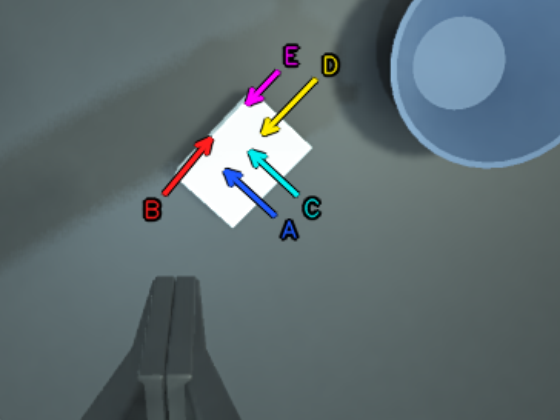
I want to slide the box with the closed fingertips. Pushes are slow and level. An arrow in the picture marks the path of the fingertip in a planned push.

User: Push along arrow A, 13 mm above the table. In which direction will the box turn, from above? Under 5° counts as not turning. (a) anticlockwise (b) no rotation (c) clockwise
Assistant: c
